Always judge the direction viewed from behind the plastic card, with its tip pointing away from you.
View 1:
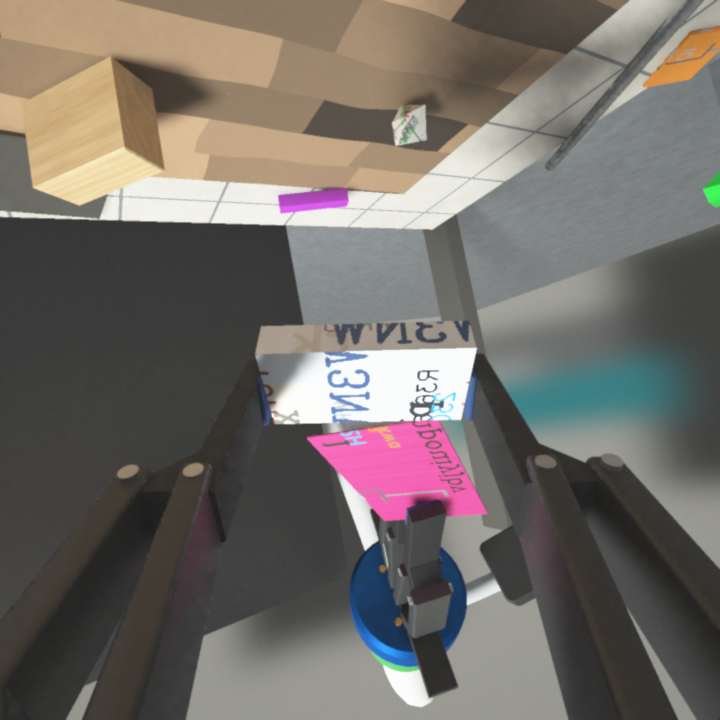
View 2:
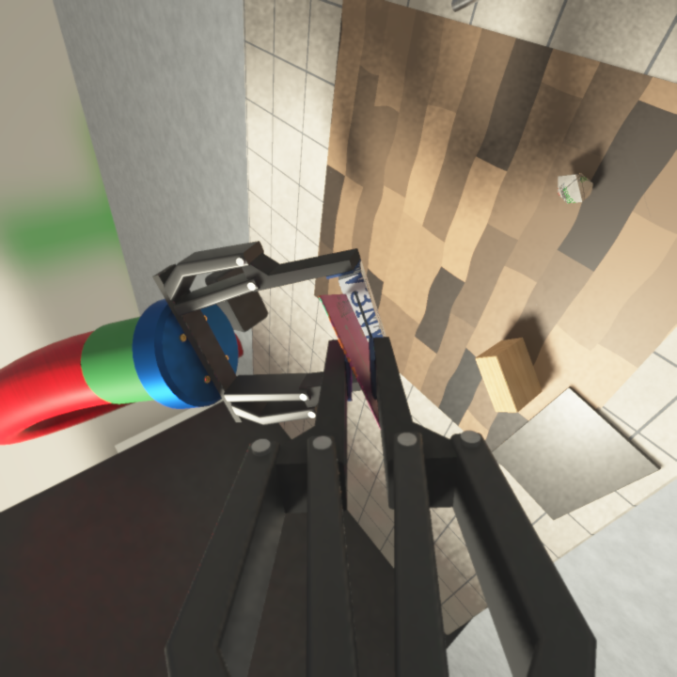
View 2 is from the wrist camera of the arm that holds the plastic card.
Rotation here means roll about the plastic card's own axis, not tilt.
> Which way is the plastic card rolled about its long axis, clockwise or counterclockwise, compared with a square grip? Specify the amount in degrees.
22° counterclockwise
